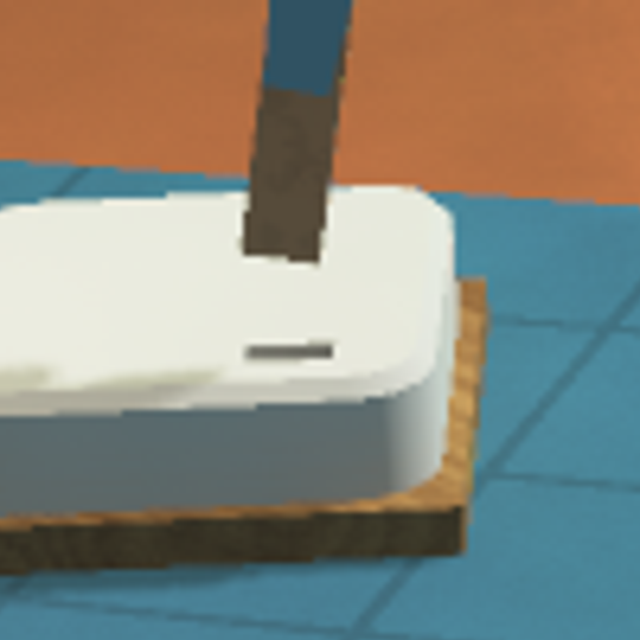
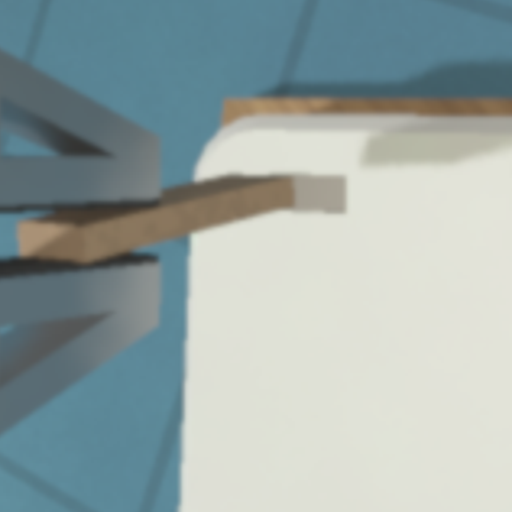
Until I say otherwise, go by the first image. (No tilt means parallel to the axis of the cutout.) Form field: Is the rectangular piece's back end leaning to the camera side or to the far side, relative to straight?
The back end leans 9° to the far side.
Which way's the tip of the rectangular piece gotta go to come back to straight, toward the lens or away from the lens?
Away
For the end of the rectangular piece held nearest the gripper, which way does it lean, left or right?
right
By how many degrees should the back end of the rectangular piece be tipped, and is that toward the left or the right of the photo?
12°, toward the left.
